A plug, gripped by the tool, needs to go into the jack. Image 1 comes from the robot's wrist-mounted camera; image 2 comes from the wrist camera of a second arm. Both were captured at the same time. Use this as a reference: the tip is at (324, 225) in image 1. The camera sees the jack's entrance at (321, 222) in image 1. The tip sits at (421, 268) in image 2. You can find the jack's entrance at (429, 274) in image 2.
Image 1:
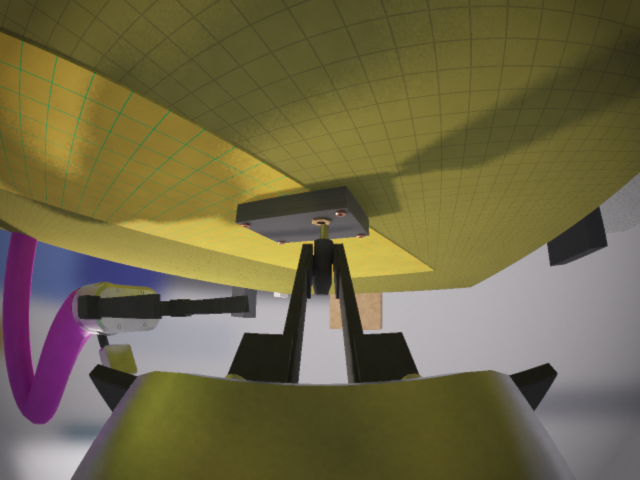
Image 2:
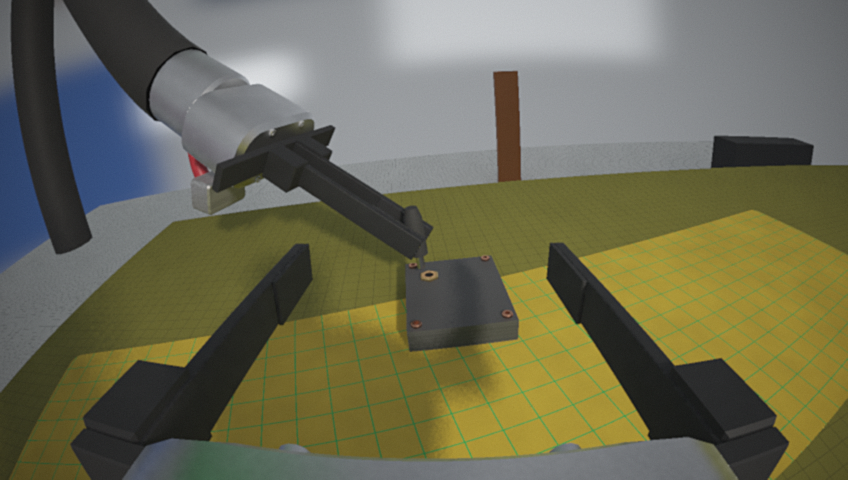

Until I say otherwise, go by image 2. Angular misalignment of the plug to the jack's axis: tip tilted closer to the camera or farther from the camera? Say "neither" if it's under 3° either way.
neither
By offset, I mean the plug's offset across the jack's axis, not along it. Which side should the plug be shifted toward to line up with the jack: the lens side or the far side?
the lens side
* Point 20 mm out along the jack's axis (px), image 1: (320, 252)
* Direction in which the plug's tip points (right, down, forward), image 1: [0.05, -0.95, 0.32]
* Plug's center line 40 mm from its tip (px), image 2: (411, 213)
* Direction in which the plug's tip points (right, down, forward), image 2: [0.15, 0.90, 0.41]
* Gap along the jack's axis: 3.4 mm
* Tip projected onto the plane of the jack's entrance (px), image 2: (422, 272)
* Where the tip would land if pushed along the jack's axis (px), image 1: (324, 220)
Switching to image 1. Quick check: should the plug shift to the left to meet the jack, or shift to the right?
It should shift to the left.
